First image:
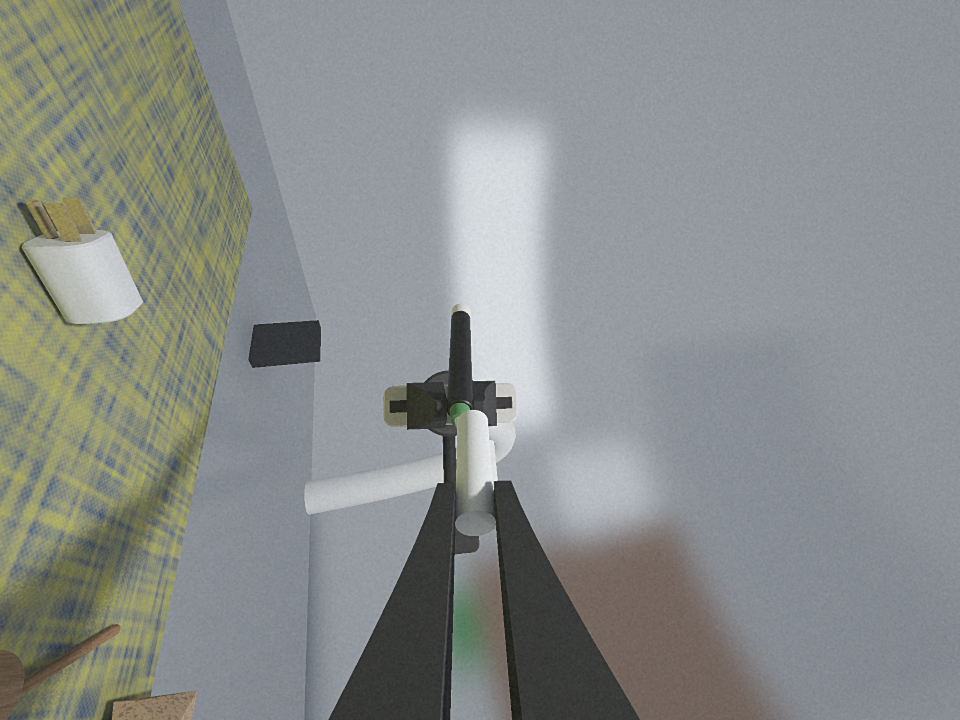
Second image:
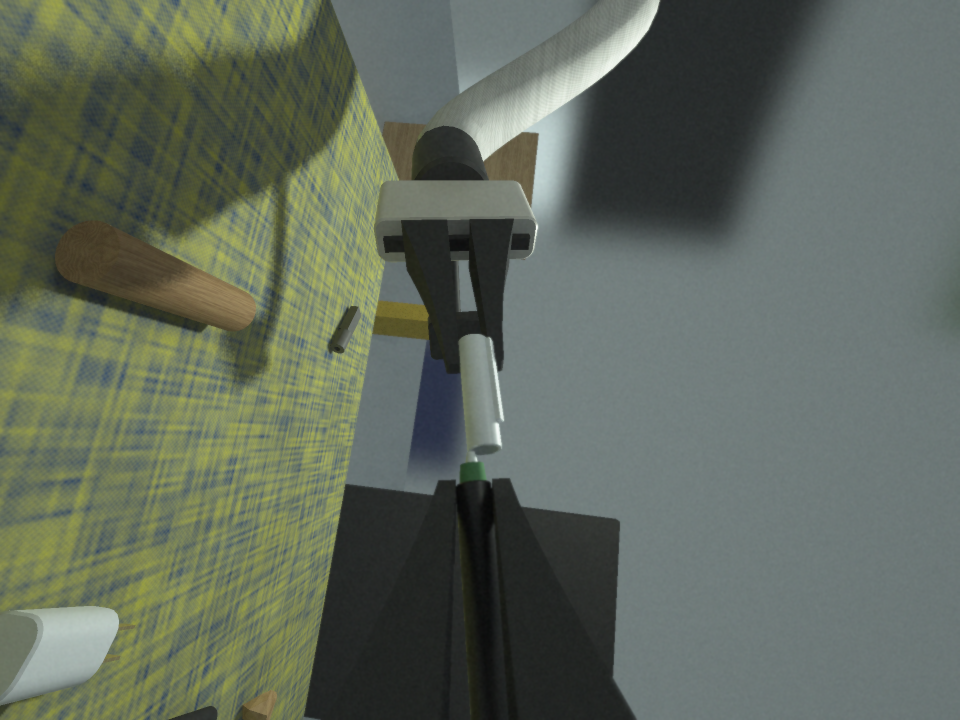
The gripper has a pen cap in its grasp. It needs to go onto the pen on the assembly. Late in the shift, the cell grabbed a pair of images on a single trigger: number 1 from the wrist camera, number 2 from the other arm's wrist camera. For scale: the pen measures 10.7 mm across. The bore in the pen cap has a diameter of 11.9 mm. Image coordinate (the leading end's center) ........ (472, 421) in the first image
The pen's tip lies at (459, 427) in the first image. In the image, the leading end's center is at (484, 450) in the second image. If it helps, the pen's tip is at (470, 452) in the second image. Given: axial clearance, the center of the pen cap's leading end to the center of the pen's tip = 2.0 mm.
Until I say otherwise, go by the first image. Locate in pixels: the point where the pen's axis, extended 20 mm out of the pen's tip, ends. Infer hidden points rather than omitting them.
(459, 459)
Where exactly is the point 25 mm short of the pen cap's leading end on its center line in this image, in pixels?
(473, 460)
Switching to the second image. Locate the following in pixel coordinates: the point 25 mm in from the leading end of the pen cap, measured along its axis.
(478, 397)
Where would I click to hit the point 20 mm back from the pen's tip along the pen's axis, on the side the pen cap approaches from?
(466, 406)
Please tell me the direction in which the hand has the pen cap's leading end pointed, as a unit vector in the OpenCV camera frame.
[0.10, 0.84, -0.53]
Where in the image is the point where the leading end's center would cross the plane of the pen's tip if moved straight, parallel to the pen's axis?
(485, 454)
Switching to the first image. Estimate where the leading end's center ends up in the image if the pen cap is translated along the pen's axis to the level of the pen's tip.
(472, 418)
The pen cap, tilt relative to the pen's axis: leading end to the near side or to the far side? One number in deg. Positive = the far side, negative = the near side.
+4
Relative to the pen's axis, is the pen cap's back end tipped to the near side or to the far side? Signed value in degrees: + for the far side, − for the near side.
-4
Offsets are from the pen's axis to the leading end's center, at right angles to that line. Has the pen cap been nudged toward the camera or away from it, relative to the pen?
Toward it
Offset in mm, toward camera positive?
5.9 mm
